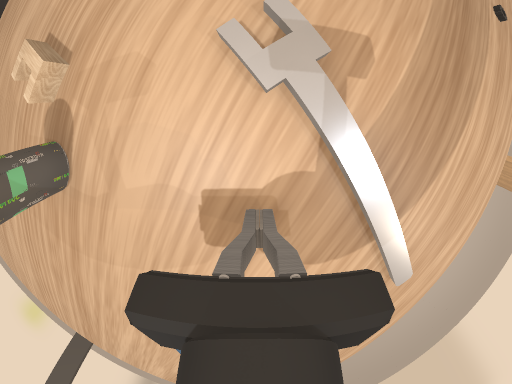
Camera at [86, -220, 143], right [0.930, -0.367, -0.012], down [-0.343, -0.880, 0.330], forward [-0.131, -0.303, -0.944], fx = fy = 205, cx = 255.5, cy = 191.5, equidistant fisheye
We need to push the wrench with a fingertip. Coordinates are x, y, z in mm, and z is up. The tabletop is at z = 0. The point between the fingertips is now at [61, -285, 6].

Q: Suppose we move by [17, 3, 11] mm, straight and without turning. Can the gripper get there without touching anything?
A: Yes.

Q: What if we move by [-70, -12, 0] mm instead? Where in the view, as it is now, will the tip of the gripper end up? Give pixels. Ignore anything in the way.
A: [188, 255]

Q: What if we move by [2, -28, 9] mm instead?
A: [274, 254]

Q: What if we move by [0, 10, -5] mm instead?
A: [254, 204]

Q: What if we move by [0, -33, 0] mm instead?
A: [273, 252]
